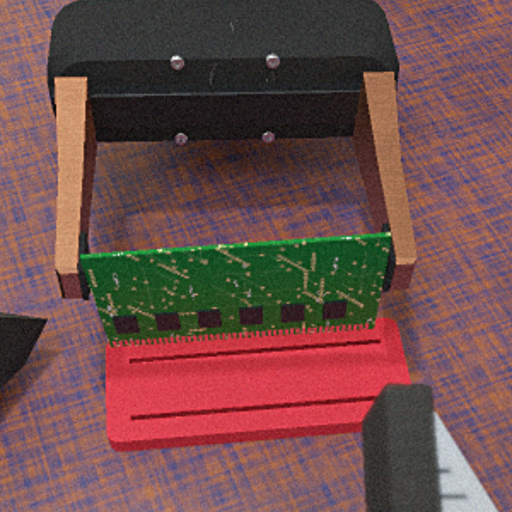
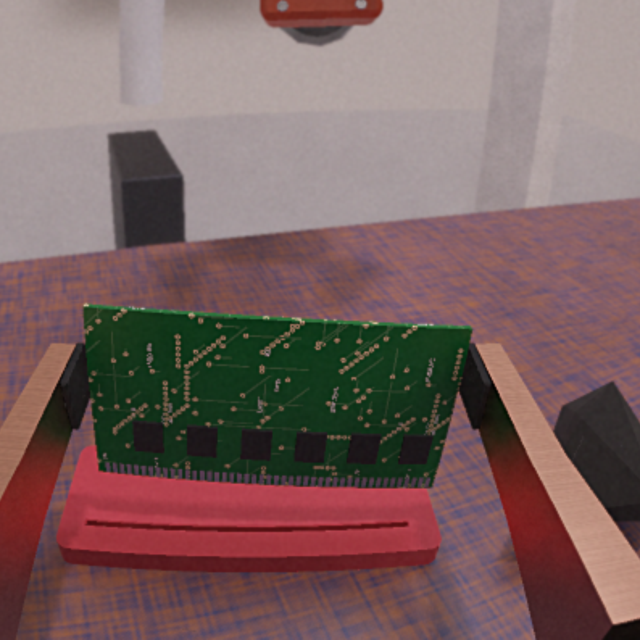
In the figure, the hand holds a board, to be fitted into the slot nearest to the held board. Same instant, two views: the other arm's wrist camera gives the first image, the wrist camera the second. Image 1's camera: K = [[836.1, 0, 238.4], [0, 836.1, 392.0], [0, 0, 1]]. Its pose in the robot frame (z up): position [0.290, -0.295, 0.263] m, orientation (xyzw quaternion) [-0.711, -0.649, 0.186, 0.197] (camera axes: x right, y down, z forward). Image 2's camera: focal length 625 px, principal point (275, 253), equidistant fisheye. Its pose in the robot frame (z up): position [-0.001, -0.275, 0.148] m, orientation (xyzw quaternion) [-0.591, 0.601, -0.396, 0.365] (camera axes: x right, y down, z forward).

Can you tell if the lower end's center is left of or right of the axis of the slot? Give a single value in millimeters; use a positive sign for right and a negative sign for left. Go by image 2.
5.3
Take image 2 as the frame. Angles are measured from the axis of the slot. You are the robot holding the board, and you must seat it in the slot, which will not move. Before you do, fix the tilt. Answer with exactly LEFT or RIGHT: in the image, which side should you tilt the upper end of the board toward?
LEFT
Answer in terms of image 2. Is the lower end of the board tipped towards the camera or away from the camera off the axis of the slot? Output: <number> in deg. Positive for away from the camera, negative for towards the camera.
-3.4
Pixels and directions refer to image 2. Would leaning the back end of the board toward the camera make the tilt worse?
No
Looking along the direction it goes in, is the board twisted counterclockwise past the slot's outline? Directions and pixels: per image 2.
No.
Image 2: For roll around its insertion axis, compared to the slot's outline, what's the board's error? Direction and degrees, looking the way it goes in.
Clockwise 2.1°
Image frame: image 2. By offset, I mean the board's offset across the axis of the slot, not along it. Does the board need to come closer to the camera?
Yes.
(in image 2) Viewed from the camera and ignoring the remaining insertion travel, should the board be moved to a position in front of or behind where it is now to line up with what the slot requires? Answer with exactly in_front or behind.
in_front
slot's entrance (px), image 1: (255, 350)
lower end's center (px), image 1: (242, 336)
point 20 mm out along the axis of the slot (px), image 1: (256, 318)
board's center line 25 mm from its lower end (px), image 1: (238, 295)
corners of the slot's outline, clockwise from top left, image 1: (135, 357), (374, 338), (375, 343), (135, 362)
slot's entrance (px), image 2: (247, 528)
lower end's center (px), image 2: (266, 483)
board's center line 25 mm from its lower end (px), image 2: (272, 411)
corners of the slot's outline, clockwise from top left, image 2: (93, 520), (400, 521), (401, 526), (92, 524)
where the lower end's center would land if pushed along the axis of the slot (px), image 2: (265, 518)
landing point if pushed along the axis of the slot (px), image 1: (242, 360)
